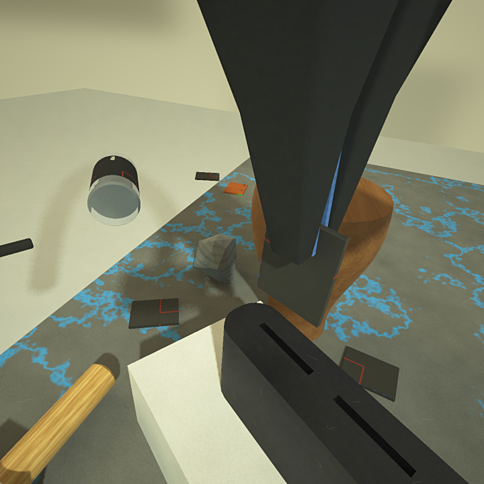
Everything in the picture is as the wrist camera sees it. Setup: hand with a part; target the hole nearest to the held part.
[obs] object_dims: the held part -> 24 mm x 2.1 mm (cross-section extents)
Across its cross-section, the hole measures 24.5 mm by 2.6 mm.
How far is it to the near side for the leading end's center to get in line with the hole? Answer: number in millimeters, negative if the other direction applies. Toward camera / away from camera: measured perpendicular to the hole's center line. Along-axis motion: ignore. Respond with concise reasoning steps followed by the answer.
Leading end at (287, 304), hole at (284, 346)
Gap along the axis ≈ 15.8 mm
Pushed straight in, it lands at (280, 338)
Its miss has a component of 7.0 px to the far side
Scale that way ≈ 2.27 px/mm
Offset = 7.0 / 2.27 = 3.1 mm
Answer: 3.1

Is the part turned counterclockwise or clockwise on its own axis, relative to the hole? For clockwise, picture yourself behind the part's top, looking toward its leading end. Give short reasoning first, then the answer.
Across its leading end, its midline runs from (258, 285) to (318, 326)
Matched to the hole, that would run from (263, 283) to (314, 329)
So it's rolled about 10° counterclockwise
Answer: counterclockwise

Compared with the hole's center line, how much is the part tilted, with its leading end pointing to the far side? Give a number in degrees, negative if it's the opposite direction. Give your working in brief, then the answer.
Leading end at (287, 304)
10 mm back along its center line: (292, 281)
If it were straight, that would be at (291, 280)
The difference has a component of 0.5 px to the near side
At about 2.04 px/mm, that's 0.5 / 2.04 = 0.2 mm
Its top leans asin(0.2 / 10) = 1° that way, so its leading end points to the far side
Answer: 1

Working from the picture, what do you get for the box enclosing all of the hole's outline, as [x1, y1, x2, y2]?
[258, 322, 314, 375]

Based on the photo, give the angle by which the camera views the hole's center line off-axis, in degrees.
41°

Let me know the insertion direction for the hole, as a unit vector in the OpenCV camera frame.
[-0.08, 0.84, 0.54]

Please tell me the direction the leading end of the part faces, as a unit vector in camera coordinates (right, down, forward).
[-0.10, 0.82, 0.56]

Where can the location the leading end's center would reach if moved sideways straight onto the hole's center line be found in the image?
(292, 313)

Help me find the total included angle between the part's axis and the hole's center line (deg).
2°
